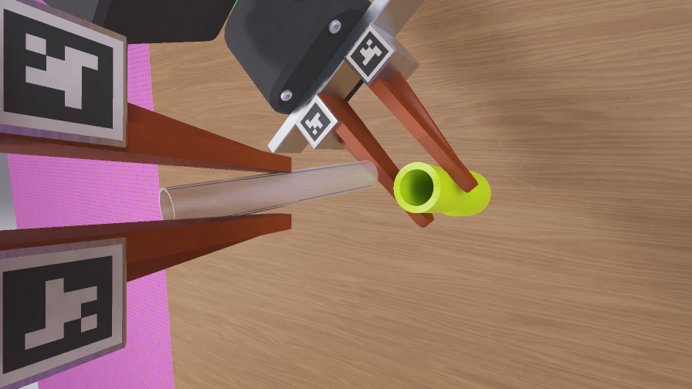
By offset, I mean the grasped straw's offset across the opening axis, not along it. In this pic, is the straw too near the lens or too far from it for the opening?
Too far
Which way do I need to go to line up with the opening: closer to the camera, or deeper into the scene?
Closer to the camera.
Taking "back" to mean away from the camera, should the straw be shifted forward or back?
forward
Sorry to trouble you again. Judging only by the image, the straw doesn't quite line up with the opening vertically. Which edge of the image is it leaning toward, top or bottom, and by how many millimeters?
Top, 2.5 mm
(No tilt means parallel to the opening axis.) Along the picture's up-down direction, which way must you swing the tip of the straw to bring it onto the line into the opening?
Downward
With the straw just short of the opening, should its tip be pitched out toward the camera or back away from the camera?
Back away from the camera
